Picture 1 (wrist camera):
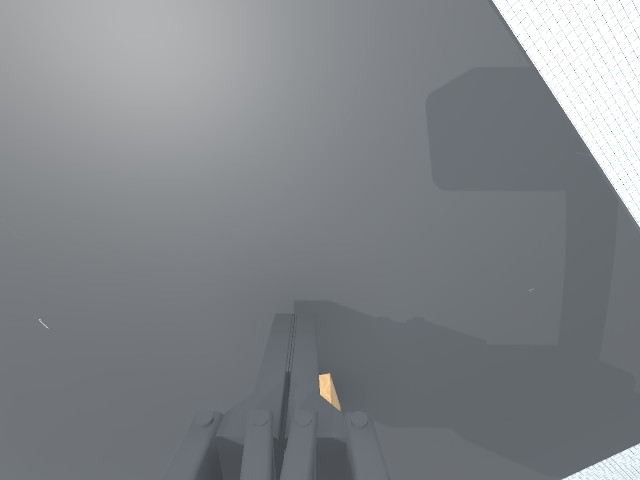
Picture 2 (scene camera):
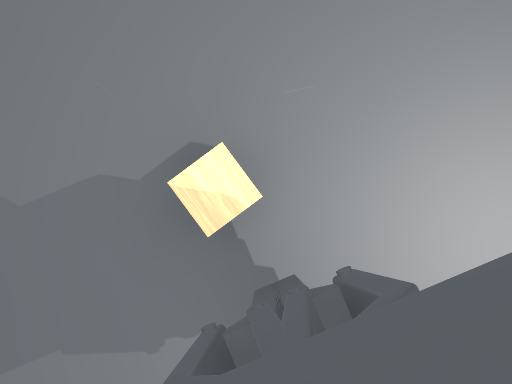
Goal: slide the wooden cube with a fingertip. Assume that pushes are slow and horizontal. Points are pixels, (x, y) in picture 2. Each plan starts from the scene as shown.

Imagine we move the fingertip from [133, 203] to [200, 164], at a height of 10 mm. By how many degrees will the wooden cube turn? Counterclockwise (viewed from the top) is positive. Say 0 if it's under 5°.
-36

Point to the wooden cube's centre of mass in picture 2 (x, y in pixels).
[217, 190]

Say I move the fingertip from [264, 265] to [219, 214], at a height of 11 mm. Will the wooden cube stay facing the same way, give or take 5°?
No

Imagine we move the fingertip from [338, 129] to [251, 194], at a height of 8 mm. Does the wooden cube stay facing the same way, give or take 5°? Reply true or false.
false

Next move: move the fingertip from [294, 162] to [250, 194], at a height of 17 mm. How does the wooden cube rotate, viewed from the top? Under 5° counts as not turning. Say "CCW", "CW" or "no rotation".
CW

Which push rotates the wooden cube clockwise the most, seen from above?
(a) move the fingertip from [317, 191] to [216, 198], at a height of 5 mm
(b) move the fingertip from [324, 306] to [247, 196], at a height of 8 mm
(a)

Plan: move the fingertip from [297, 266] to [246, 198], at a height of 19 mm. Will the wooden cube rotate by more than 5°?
Yes.

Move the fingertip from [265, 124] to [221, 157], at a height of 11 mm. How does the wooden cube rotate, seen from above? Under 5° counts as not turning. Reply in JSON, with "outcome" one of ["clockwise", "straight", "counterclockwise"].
{"outcome": "counterclockwise"}
